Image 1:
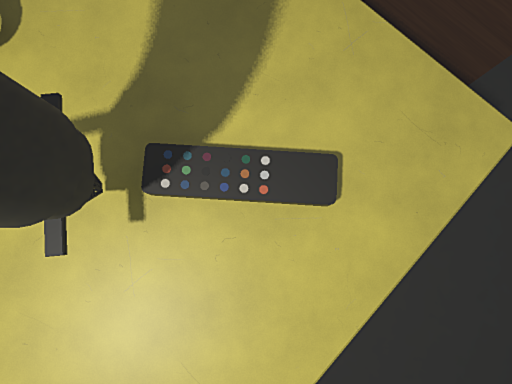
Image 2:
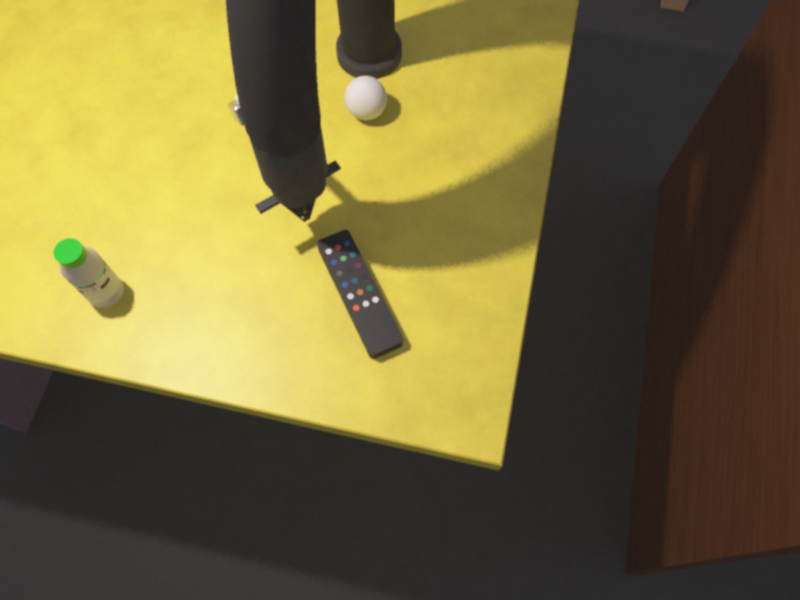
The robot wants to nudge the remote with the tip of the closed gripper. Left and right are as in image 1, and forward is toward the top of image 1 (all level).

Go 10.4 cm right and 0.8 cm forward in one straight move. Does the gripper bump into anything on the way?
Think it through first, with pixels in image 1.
Path of the gripper's tip: [100, 188] to [225, 179]
Height above the table: 0.9 cm to 0.9 cm
After 3.4 cm, a finger hits the remote at [141, 187].
Answer: Yes
